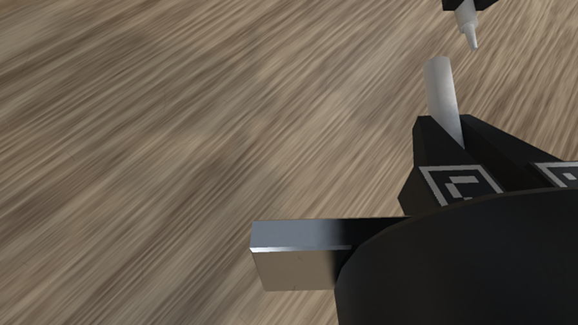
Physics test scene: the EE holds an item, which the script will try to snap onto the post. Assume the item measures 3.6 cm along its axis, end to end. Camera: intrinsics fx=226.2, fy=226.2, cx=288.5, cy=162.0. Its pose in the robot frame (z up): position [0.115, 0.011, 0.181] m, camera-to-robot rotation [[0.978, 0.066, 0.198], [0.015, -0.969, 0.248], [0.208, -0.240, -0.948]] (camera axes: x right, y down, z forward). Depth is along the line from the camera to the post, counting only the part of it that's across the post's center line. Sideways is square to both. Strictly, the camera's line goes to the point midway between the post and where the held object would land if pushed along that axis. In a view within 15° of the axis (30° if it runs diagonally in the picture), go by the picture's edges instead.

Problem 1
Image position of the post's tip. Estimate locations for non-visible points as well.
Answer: (474, 49)

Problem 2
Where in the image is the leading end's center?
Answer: (435, 63)

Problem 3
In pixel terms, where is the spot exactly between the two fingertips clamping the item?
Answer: (439, 120)

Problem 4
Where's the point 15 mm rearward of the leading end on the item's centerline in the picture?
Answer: (440, 99)

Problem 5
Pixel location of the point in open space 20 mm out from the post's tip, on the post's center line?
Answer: (487, 101)

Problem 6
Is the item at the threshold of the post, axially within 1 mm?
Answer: Yes

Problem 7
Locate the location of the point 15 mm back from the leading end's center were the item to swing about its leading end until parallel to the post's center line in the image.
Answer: (442, 99)

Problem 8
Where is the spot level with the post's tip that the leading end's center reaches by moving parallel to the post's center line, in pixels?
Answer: (435, 63)

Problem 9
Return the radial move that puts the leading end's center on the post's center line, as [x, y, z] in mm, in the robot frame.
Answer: [7.4, 0.2, 8.7]

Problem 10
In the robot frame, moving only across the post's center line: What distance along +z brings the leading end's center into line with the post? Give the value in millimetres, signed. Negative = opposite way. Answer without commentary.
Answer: 9

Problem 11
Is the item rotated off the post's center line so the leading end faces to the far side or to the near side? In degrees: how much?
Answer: 1° to the far side

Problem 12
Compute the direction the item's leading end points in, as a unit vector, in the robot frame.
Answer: [0.04, 1.00, -0.01]
